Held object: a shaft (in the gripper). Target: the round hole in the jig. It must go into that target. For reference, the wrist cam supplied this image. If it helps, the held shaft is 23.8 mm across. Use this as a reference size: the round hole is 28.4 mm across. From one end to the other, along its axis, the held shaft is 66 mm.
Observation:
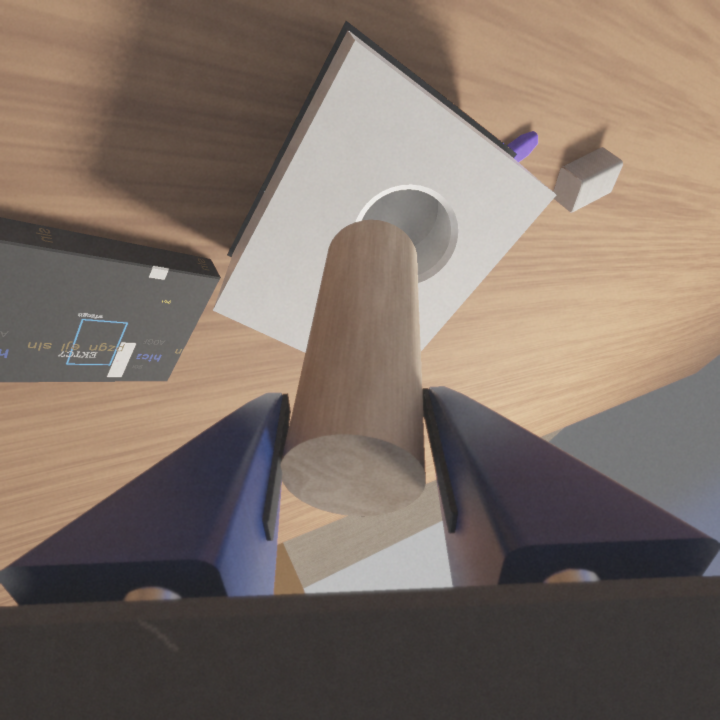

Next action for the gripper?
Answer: Tilt the shaft's rear end 9° right and 4° closer to the camera, pivoting on its leading end. Shift the shaft 0.0107 m right and 0.0055 m farther from the camera. Then push it straight in.
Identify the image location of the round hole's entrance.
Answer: [405, 238]
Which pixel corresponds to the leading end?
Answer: [371, 261]
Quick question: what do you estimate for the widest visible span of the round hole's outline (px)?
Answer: 96 px
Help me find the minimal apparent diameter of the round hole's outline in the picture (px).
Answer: 87 px
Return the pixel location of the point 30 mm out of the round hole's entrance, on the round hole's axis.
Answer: [421, 287]
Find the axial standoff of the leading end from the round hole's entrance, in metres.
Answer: 0.0196 m
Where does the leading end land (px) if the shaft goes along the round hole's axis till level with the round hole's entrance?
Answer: [366, 232]
